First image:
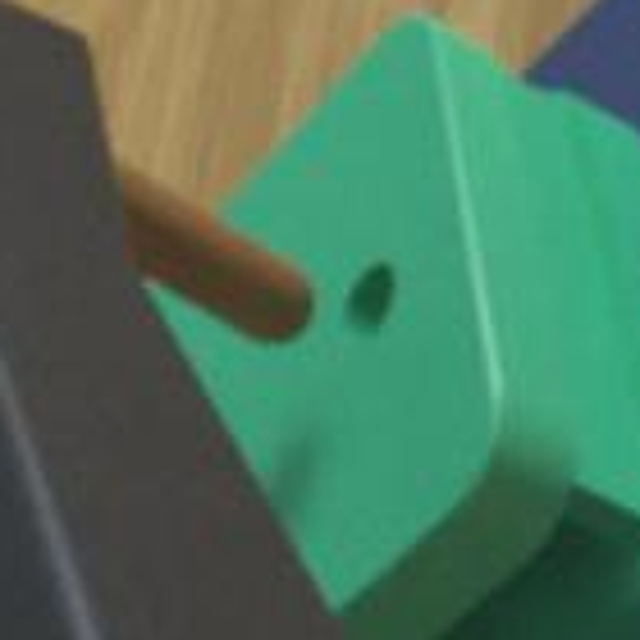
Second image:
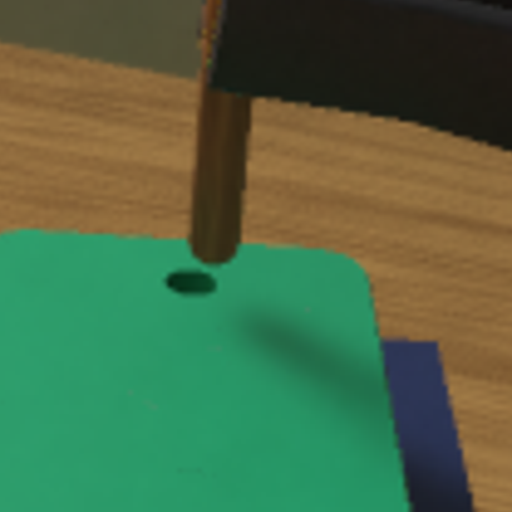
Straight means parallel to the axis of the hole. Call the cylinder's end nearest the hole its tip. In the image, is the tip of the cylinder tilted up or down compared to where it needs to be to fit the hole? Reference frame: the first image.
down
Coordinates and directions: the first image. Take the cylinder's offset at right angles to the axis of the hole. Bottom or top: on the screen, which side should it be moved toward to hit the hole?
top
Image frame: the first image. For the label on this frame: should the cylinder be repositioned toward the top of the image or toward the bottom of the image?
Top
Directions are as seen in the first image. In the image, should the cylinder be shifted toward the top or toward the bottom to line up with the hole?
Toward the top
